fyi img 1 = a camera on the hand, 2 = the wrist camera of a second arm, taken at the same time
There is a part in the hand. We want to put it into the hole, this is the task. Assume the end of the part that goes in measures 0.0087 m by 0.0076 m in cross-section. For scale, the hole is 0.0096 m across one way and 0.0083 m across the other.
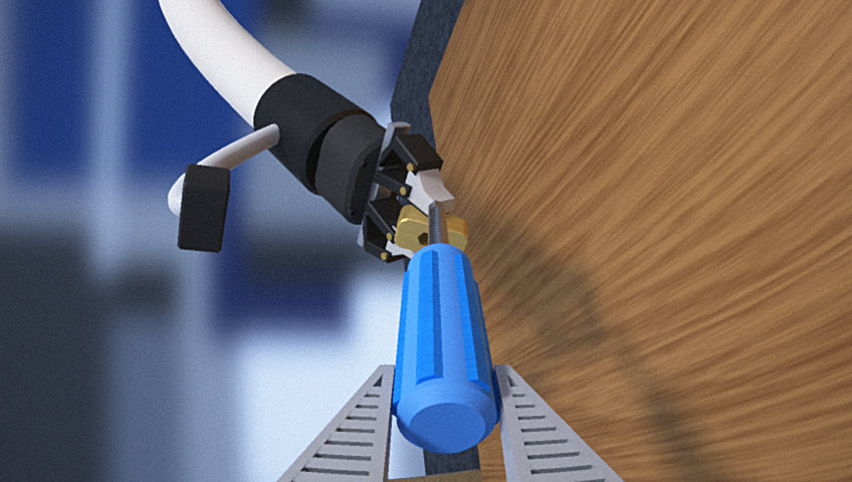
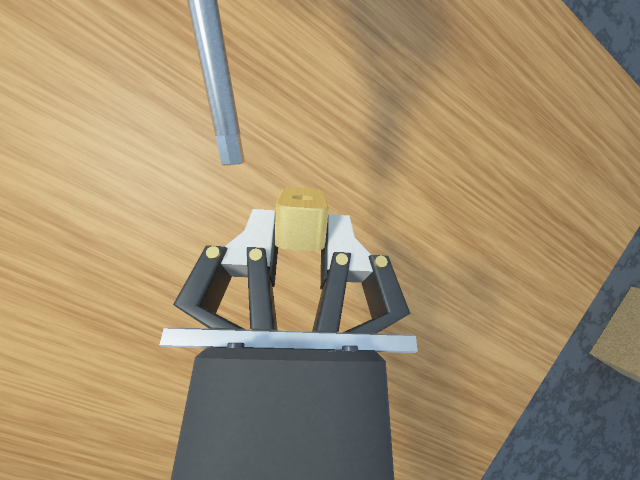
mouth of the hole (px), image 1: (426, 239)
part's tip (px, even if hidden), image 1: (436, 207)
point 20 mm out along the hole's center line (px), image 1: (424, 260)
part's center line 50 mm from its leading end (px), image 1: (438, 251)
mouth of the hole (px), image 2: (302, 197)
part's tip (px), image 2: (233, 164)
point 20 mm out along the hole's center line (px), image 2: (305, 144)
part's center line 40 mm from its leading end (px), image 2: (208, 30)
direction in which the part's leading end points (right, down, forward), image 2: [0.06, 0.92, 0.39]
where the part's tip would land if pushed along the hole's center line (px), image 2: (234, 193)
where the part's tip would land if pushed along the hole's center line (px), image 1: (437, 197)
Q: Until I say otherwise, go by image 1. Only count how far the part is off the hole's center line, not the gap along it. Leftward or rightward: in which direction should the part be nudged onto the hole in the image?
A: Leftward
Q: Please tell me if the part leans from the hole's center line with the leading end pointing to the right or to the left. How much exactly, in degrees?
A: left, 2°
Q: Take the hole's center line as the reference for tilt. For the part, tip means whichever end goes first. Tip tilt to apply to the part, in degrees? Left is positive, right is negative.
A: -2°
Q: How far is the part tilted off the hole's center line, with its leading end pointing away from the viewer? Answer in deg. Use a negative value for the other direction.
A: 8
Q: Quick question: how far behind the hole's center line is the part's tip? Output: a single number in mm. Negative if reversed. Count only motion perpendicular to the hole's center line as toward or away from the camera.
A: -26.1
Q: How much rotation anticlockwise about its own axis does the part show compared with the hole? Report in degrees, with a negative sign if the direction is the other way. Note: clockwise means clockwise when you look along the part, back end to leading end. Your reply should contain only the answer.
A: 0
